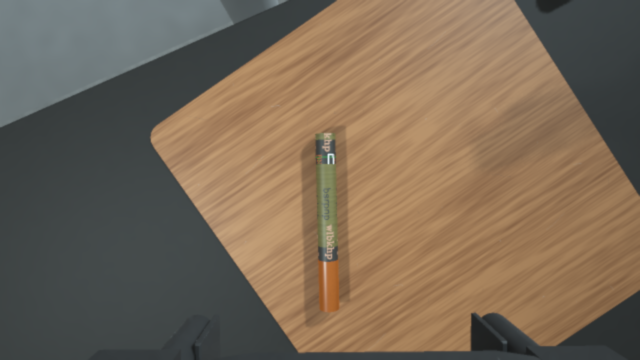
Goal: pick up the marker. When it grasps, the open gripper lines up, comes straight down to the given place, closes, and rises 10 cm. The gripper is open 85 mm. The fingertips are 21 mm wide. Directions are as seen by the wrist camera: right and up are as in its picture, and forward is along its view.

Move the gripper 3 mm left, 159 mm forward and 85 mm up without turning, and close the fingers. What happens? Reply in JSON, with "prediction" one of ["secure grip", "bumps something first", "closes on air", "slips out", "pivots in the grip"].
{"prediction": "secure grip"}

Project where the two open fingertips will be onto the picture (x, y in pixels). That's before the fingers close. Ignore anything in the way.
[274, 143] and [380, 143]

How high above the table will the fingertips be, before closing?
3 mm
